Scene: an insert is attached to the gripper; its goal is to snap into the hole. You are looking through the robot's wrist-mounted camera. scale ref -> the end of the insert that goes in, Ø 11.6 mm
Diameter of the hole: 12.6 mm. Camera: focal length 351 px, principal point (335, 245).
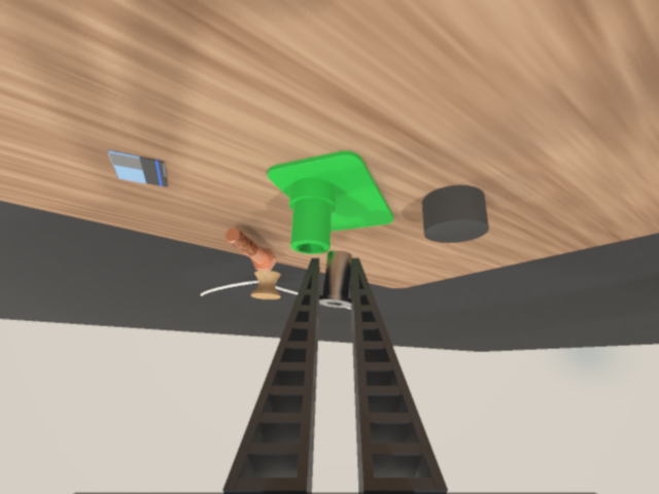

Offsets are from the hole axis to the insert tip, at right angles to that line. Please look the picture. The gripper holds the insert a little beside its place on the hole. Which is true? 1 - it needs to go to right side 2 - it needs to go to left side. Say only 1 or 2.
2
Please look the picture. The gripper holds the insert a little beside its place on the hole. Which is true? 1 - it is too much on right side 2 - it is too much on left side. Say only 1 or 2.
1
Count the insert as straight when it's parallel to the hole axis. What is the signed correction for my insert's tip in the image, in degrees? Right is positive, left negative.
-4°
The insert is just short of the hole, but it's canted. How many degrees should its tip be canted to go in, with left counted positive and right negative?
+4°
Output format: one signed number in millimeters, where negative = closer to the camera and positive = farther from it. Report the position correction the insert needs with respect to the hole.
-3.0
